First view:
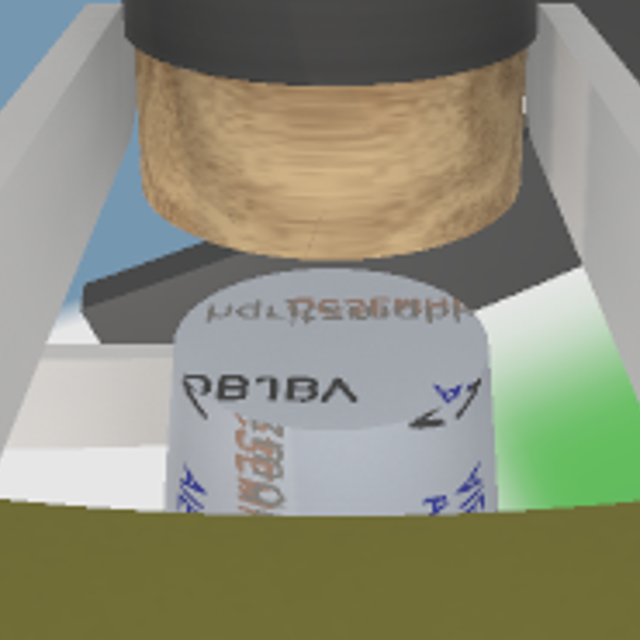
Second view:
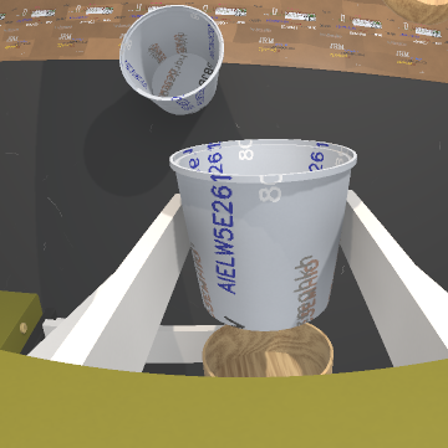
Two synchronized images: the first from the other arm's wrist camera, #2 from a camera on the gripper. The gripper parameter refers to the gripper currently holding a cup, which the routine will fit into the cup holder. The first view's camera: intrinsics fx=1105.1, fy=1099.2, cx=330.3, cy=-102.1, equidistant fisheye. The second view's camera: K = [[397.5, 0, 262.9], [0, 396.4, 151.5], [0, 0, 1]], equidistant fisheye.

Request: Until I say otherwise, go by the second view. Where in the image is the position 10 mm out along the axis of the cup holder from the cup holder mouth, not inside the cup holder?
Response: [267, 332]
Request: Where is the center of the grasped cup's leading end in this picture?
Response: [266, 294]
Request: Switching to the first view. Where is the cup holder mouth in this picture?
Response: [330, 174]
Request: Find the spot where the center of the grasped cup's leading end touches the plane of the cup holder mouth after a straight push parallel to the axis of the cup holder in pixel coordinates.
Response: [331, 174]
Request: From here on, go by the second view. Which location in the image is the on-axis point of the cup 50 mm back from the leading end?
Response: [263, 168]
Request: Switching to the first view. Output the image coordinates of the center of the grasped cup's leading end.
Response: [331, 340]
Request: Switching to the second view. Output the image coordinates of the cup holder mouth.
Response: [267, 350]
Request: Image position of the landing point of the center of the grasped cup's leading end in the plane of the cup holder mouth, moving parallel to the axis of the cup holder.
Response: [267, 350]
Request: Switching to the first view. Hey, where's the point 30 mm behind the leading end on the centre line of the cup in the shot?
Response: [331, 486]
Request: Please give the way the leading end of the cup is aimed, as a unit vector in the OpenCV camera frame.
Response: [0.00, -0.99, -0.15]
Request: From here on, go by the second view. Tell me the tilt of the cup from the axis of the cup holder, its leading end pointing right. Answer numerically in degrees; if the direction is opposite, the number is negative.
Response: 0
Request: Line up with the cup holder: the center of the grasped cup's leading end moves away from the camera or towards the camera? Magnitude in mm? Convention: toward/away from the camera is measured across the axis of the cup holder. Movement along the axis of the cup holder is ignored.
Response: 0 mm
